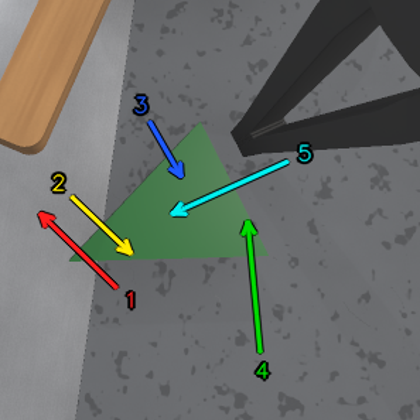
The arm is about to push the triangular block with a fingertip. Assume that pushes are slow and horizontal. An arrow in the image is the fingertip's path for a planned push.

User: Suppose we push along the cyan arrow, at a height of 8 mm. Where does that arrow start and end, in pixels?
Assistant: From (286, 161) to (173, 213)

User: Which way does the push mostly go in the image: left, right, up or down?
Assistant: left

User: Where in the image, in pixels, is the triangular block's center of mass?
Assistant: (172, 213)

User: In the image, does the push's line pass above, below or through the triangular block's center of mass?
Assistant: Through it

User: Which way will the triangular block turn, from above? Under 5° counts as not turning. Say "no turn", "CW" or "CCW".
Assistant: no turn
